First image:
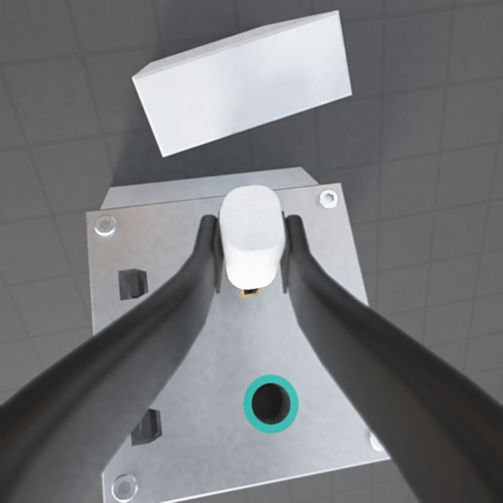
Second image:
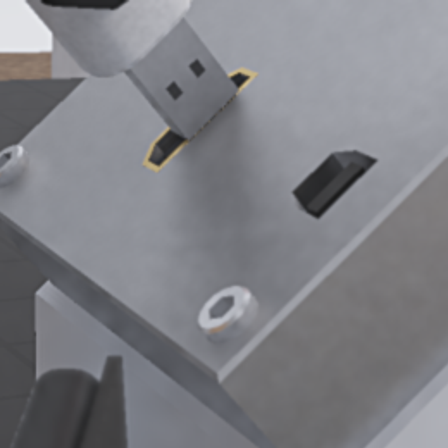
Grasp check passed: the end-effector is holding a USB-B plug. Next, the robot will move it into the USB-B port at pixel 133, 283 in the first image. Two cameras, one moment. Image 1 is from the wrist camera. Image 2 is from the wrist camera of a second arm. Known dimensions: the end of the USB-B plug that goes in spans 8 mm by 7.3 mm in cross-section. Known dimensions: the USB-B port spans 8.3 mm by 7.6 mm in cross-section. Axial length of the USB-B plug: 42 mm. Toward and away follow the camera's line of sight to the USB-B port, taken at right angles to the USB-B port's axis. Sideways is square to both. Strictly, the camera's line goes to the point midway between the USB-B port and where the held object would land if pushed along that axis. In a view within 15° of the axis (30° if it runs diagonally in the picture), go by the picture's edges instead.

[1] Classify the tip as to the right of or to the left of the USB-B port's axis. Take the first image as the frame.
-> right

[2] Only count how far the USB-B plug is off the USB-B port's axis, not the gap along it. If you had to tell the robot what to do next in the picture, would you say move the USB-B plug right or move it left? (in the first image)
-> I'd say move it left.

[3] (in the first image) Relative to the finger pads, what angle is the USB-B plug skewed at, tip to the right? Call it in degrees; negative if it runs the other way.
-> -1

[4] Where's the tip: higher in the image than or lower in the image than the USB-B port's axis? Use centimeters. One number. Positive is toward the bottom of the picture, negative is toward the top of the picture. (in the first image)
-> -0.39

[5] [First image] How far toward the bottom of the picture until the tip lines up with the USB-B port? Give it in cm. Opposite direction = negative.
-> 0.39

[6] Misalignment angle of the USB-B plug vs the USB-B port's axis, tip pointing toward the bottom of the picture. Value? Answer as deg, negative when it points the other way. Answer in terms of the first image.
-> 1

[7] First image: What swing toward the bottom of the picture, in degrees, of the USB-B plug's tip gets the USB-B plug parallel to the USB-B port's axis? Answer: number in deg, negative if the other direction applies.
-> -1
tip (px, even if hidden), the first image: (249, 271)
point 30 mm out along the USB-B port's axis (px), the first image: (105, 254)
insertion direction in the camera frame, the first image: [-0.08, 0.27, 0.96]
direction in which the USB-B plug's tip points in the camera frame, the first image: [-0.02, 0.28, 0.96]
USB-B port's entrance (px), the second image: (329, 180)
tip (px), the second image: (200, 108)
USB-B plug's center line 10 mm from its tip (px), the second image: (148, 43)
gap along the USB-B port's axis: 0.04 cm
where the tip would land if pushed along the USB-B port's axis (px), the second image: (202, 111)
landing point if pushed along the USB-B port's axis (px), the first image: (249, 271)
